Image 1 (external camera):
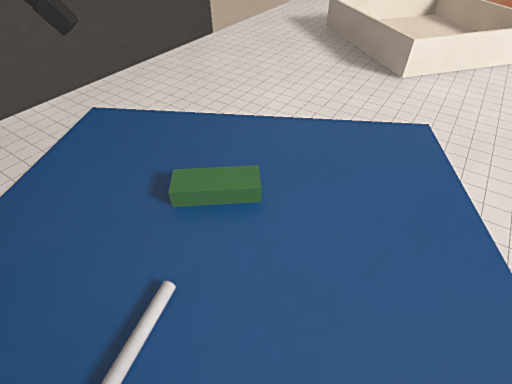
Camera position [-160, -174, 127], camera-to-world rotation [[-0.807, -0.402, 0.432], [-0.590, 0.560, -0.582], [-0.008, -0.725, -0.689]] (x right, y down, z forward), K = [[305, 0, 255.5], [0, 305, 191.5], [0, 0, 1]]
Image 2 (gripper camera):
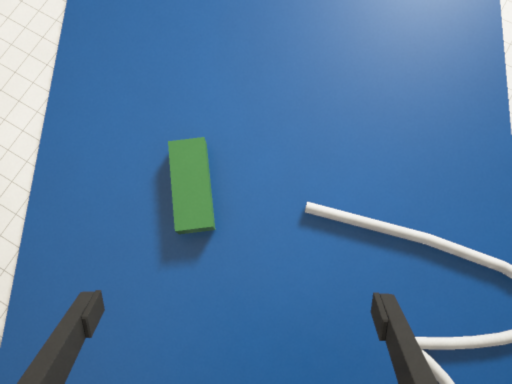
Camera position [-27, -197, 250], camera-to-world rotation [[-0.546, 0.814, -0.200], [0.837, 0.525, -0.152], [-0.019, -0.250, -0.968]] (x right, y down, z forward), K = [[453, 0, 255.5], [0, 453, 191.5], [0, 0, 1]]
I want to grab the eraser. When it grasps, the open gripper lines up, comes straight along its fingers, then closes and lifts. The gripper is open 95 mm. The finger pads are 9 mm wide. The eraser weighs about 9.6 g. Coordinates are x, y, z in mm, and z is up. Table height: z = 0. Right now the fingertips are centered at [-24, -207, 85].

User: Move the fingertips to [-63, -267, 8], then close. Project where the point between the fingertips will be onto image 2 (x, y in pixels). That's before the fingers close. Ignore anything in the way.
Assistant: [193, 181]

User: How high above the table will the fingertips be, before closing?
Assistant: 8 mm

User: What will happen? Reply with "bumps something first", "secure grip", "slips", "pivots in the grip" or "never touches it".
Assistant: secure grip
